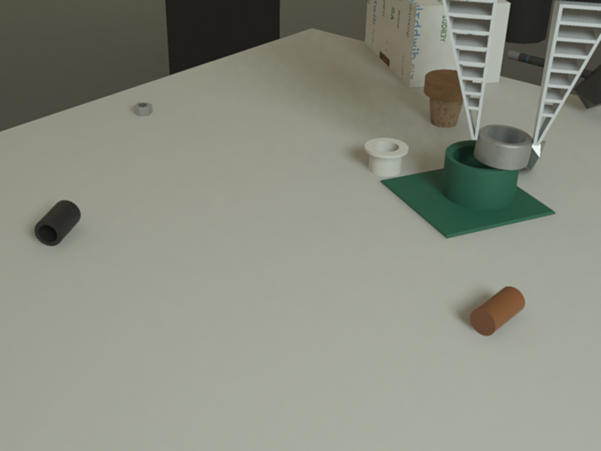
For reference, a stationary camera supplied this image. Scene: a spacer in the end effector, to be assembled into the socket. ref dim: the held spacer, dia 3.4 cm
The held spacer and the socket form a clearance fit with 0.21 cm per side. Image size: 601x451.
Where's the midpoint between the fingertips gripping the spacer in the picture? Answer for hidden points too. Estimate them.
(505, 139)
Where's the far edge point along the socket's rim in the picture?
(485, 143)
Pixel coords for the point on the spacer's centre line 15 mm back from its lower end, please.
(505, 135)
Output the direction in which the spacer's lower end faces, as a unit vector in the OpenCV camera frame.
[-0.09, 0.86, 0.51]
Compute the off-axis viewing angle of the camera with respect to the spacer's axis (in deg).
67°
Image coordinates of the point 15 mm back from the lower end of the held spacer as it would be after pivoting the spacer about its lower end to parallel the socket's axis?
(504, 135)
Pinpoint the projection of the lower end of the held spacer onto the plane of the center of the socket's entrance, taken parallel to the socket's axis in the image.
(500, 159)
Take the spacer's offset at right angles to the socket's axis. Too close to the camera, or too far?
Too close.
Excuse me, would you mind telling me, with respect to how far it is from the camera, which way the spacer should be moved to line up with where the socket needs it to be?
Farther from the camera
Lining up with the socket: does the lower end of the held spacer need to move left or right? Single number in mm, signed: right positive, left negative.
-11.1
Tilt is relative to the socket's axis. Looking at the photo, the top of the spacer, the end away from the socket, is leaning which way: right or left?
right
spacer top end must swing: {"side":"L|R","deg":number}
{"side":"L","deg":4}
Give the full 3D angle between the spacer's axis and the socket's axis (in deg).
4°
